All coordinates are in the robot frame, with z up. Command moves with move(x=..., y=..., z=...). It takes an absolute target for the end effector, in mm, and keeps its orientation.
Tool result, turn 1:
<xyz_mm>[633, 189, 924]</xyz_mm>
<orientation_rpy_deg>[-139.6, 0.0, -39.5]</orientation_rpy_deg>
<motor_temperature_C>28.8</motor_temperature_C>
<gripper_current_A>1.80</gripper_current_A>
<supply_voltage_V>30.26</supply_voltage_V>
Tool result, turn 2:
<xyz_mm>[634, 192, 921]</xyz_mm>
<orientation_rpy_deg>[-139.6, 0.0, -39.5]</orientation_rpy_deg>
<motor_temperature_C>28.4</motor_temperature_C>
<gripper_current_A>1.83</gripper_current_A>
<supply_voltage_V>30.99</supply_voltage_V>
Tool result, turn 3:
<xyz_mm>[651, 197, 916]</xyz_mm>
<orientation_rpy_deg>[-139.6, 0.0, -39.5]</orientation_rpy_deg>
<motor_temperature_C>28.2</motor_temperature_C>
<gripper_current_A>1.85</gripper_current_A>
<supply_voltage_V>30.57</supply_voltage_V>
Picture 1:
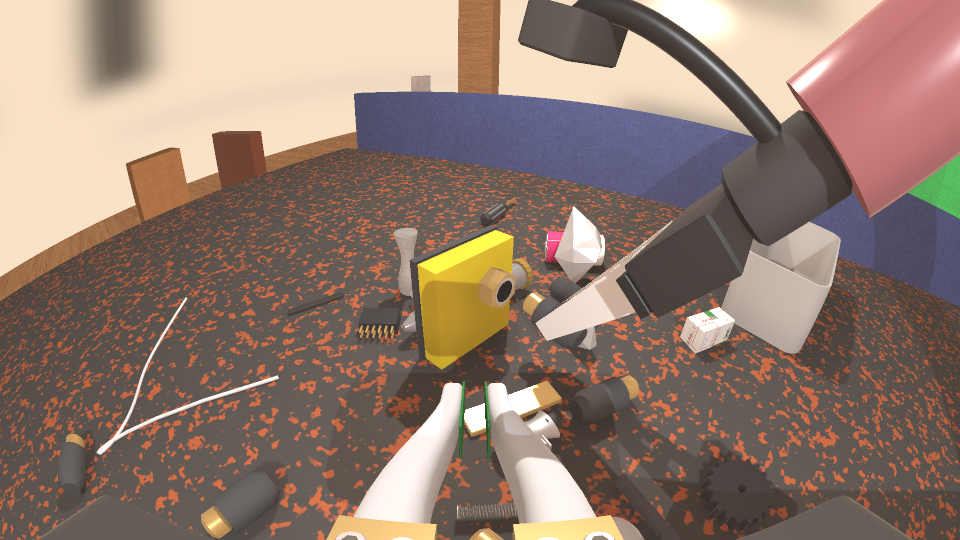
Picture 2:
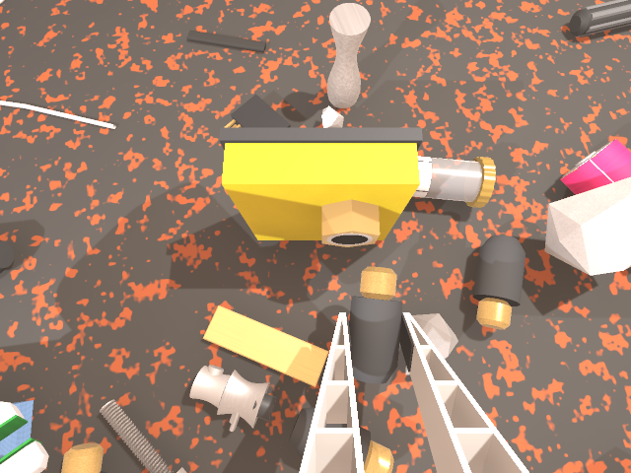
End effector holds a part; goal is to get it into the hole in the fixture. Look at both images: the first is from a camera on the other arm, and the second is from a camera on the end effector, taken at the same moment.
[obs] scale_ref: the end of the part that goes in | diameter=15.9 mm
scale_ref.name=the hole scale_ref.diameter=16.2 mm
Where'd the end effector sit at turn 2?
[634, 192, 921]
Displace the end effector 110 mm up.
move(x=651, y=197, z=1026)
